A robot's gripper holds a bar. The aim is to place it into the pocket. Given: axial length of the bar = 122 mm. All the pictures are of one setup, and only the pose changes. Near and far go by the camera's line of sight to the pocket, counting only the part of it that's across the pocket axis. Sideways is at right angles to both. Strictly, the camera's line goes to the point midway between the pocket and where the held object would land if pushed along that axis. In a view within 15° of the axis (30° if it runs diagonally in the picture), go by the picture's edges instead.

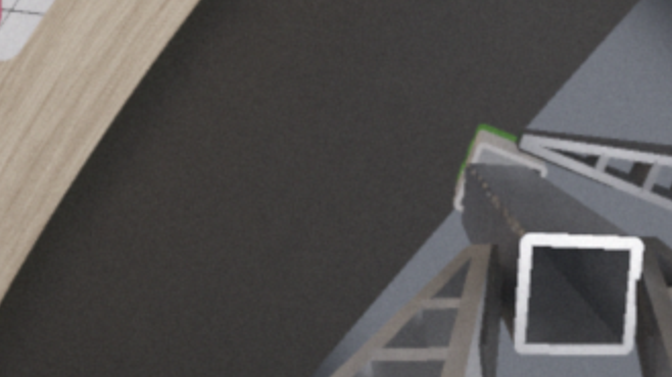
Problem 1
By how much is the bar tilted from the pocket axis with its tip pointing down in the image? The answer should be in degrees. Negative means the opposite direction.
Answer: 7
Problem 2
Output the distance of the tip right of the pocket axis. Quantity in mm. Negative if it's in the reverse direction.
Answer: -2
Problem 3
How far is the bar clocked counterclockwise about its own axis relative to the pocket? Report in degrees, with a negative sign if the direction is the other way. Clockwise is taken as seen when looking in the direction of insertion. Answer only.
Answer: 18
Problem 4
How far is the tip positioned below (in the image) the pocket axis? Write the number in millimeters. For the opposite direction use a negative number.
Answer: 0

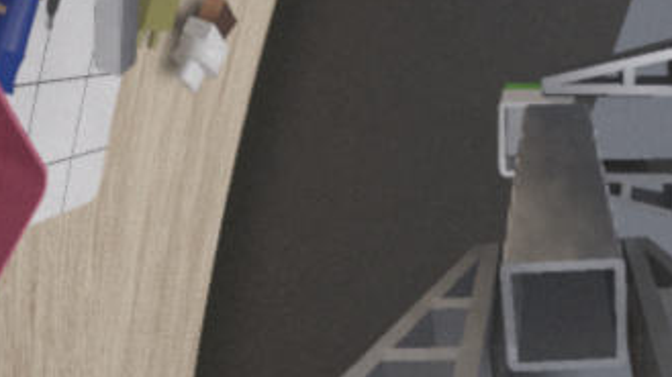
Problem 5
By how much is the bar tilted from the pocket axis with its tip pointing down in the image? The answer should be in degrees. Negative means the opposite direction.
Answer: -1
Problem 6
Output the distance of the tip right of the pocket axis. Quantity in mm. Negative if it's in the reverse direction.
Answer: 6
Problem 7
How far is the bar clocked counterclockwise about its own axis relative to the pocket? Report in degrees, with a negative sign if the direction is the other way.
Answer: 3
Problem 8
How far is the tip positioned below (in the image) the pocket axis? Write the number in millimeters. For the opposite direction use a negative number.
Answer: -2

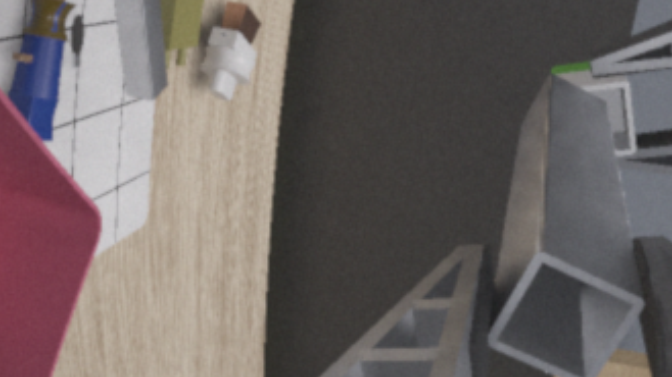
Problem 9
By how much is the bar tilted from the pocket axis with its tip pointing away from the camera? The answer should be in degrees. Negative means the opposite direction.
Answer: 0
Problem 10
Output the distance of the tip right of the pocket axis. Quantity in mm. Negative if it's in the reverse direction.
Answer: -9
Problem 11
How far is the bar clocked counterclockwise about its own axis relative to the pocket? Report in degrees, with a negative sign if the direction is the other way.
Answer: -35
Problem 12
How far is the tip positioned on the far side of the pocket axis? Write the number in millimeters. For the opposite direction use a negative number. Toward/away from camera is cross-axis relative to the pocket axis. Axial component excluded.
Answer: -4

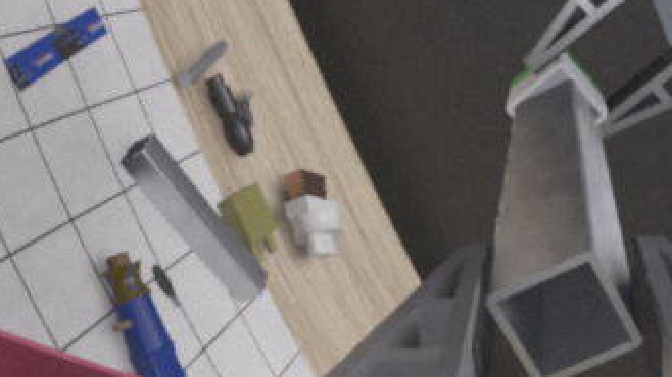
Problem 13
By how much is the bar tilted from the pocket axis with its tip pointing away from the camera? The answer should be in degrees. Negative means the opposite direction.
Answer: 0
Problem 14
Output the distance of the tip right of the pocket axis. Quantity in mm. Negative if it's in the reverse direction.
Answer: 0
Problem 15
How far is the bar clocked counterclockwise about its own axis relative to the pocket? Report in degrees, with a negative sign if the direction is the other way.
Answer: -14
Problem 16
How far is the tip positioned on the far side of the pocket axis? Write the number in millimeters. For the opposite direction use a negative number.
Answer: 0

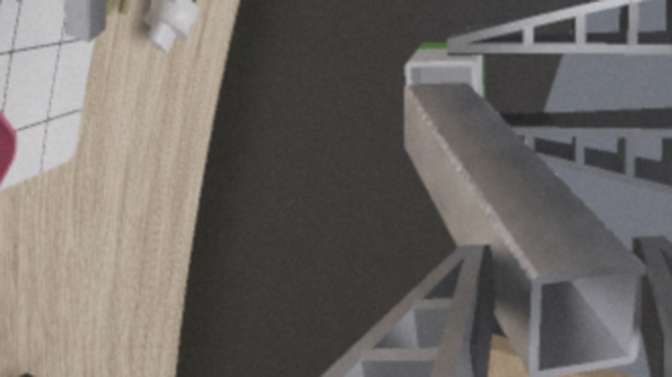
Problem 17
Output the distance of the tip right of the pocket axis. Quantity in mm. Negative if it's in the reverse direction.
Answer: 1
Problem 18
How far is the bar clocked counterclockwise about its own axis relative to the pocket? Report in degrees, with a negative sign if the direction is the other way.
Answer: -3
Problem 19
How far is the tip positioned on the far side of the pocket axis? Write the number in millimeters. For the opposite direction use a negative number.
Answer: -2

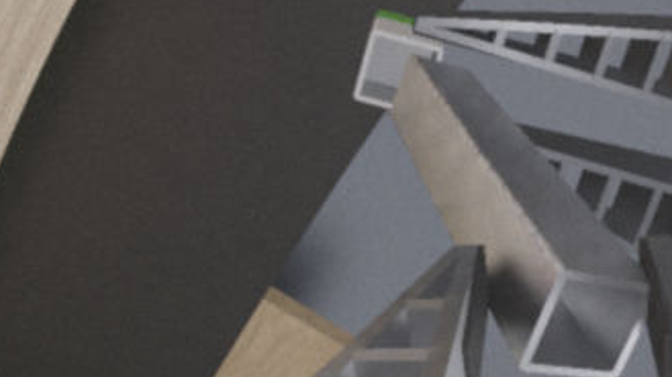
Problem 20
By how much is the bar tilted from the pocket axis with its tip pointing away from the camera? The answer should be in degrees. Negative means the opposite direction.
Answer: -2
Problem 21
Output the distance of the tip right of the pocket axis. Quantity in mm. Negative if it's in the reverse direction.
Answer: 10
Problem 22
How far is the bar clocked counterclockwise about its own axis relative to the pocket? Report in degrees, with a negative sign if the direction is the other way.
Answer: -3
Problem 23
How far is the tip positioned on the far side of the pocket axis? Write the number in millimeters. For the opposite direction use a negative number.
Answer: 1

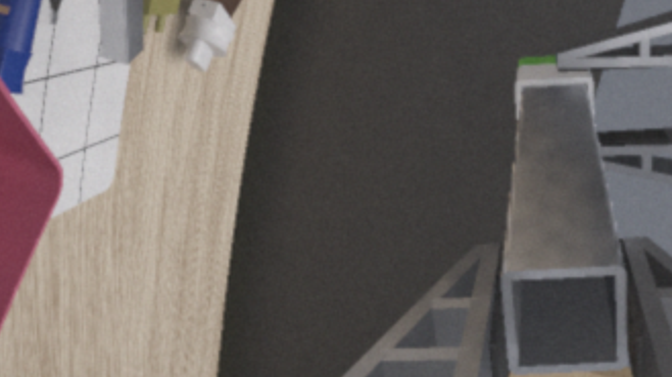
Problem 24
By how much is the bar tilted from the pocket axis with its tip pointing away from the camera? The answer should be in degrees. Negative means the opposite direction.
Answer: 0
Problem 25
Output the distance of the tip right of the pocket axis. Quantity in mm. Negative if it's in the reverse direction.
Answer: 0
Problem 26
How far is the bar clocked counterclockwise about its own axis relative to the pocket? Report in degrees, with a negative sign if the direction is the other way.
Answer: 0
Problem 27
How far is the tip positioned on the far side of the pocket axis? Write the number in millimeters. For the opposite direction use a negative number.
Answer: 0

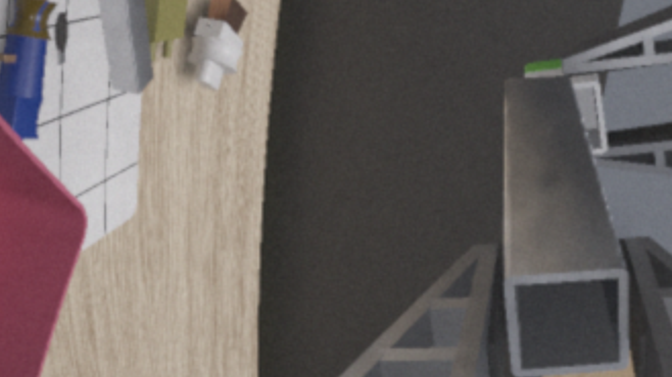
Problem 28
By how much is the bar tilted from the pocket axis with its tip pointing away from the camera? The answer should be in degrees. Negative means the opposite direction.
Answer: 0
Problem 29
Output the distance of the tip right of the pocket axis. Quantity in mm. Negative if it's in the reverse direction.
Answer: -8
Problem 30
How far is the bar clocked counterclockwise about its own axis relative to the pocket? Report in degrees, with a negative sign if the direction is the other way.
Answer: -5
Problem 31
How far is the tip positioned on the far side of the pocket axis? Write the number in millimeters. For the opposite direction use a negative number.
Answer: -6
